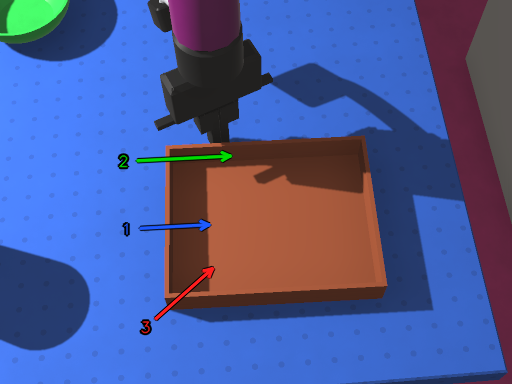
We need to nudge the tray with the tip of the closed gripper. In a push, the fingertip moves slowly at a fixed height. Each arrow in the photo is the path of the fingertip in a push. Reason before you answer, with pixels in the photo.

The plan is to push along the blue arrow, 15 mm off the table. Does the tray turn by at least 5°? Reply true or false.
Center of mass: [270, 222]
Path: [140, 228] to [208, 224]
Looking along the push, its line passes 2 mm right of the center of mass.
That leaves almost no lever to turn it.
Answer: false
